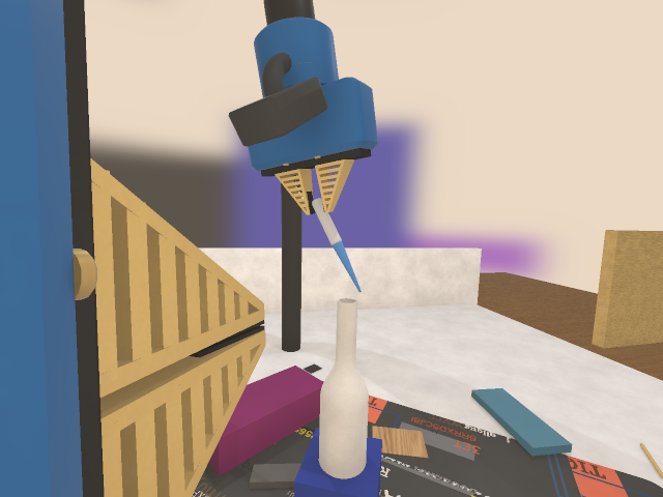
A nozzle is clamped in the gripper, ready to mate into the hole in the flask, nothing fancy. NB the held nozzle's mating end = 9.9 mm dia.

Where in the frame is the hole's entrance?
x=347, y=300
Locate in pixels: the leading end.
x=360, y=292
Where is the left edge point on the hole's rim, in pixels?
x=339, y=300
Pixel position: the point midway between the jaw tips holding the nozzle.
x=319, y=213
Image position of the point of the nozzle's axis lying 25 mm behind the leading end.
x=348, y=266
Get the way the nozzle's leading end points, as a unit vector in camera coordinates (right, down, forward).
[0.42, 0.88, -0.20]
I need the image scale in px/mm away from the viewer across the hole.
0.3
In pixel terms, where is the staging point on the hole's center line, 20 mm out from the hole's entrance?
x=348, y=276
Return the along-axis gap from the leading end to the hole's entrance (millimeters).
2.8
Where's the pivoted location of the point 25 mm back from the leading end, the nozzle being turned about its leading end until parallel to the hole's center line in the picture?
x=361, y=264
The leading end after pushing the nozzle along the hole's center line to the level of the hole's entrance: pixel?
x=360, y=295
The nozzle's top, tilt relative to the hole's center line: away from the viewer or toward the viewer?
away
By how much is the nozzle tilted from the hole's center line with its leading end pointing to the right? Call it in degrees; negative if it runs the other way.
27.8
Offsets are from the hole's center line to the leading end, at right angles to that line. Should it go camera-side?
Yes.
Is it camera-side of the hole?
No.
